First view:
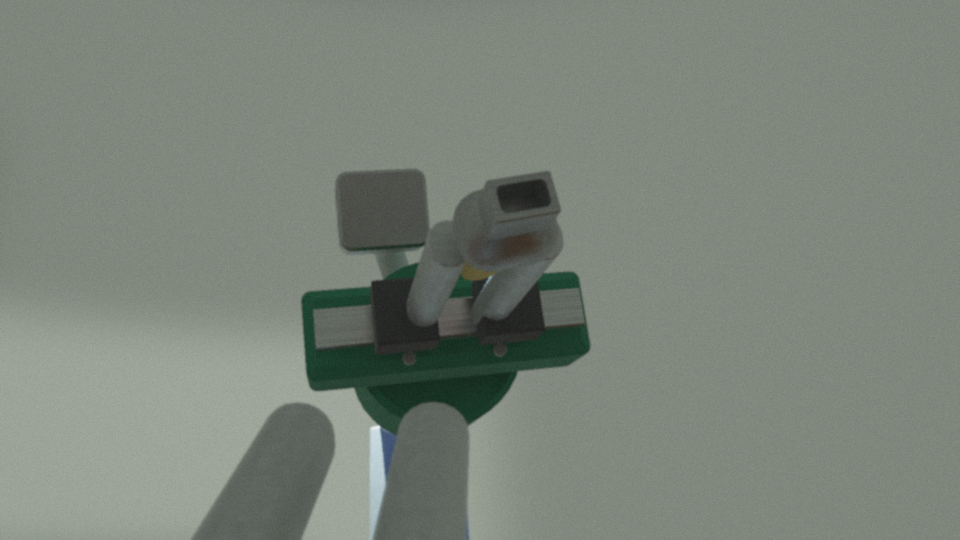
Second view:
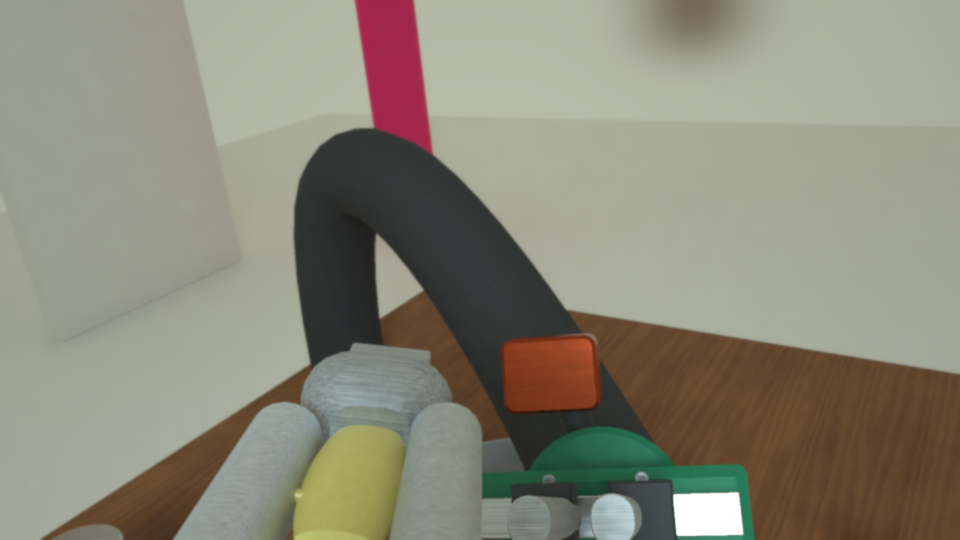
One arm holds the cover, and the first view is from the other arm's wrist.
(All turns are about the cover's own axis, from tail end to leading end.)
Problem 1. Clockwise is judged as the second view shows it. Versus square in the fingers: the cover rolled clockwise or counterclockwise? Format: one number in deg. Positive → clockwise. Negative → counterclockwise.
+6
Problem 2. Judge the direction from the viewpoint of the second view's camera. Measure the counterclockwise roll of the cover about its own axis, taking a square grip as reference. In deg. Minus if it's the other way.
-6
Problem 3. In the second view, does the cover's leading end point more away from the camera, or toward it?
Away
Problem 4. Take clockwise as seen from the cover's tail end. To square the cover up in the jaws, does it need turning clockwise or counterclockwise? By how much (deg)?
6° counterclockwise
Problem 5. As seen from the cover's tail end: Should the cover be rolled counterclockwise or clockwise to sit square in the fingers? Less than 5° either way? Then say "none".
Counterclockwise
